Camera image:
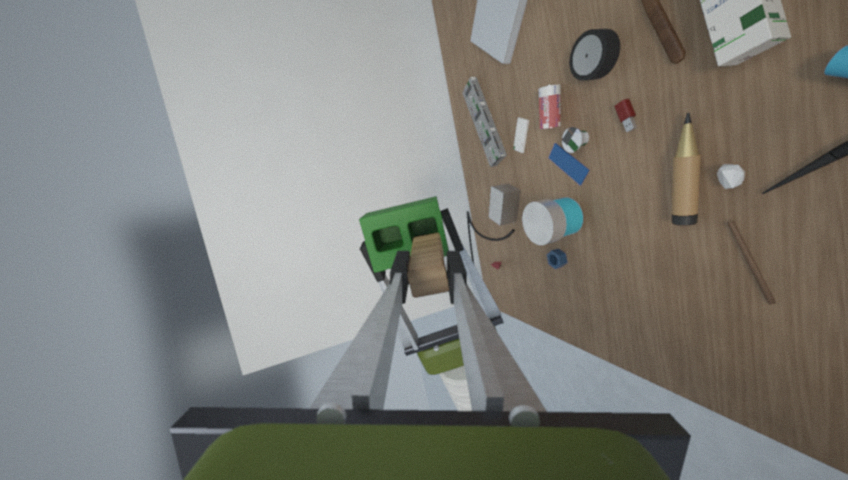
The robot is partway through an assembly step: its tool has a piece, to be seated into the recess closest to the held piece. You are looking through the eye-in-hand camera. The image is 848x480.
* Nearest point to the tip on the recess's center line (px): [423, 236]
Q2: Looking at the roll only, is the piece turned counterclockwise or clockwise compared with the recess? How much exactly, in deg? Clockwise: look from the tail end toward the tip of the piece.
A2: Clockwise, 2°
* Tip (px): [428, 245]
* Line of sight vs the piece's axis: 15°
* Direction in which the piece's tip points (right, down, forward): [0.02, -0.25, 0.97]
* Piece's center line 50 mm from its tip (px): [428, 270]
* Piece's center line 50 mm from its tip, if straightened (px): [428, 270]
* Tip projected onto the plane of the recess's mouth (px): [428, 239]
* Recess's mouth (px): [423, 231]
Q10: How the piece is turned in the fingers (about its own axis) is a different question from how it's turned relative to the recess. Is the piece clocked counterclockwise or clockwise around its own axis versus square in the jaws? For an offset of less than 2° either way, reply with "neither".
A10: Counterclockwise
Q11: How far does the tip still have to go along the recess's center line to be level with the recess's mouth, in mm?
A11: Hard to tell from nearly end-on: roughly 2 to 25 mm. A look from the side would help.
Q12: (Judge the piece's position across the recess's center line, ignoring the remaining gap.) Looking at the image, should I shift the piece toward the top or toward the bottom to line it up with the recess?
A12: Shift it toward the top of the image.
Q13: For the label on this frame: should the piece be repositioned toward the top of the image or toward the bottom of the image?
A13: Top
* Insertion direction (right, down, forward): [0.02, -0.25, 0.97]
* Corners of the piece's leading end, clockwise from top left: [413, 237], [439, 232], [443, 252], [417, 257]
